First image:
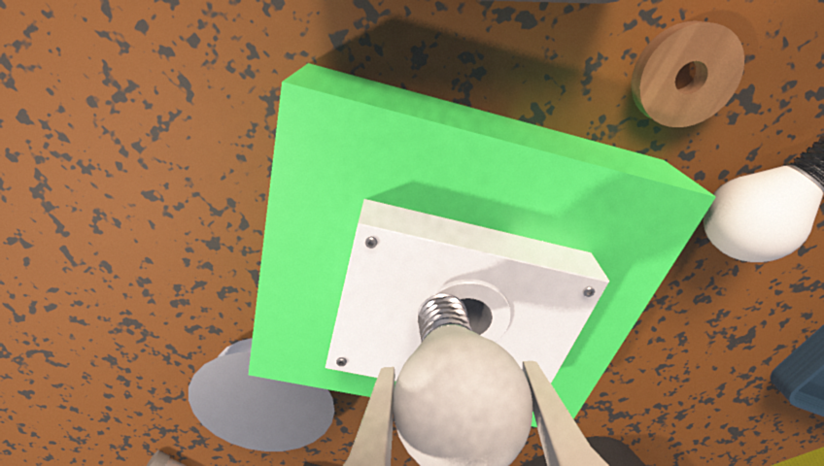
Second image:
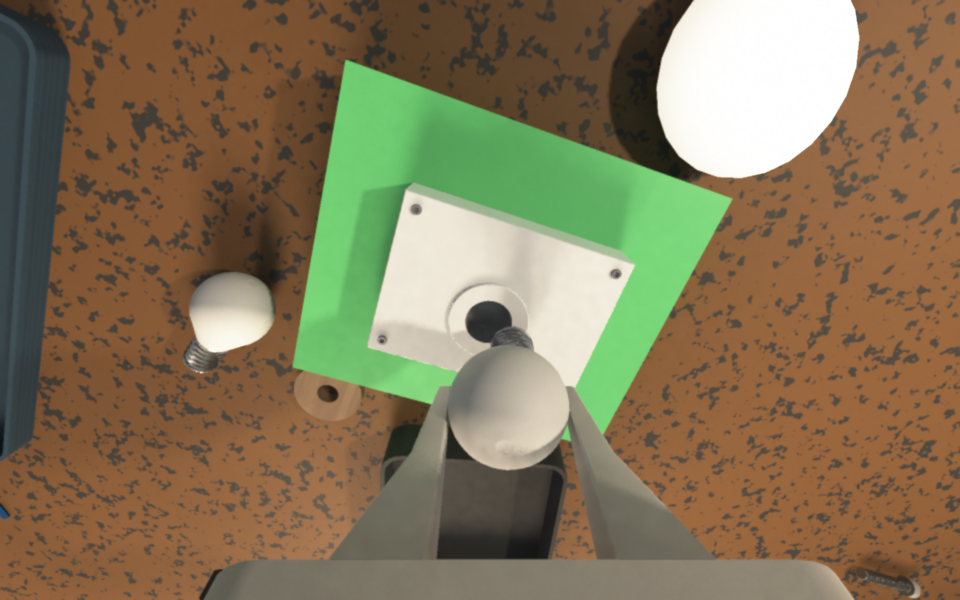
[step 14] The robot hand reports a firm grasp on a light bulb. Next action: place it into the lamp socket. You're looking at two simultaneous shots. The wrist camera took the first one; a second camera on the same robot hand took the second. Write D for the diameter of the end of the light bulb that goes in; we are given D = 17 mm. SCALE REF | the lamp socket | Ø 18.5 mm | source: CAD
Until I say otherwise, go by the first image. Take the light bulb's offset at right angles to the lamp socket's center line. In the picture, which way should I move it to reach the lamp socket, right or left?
right

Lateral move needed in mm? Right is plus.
8.6 mm

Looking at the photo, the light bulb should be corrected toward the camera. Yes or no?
No

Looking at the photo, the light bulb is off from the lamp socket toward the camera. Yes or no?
Yes

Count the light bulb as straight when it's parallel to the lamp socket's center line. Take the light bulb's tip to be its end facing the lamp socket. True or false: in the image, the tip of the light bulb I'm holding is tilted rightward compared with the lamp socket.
False

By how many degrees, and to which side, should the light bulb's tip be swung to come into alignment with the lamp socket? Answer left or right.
5 degrees, right

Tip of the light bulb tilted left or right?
Left
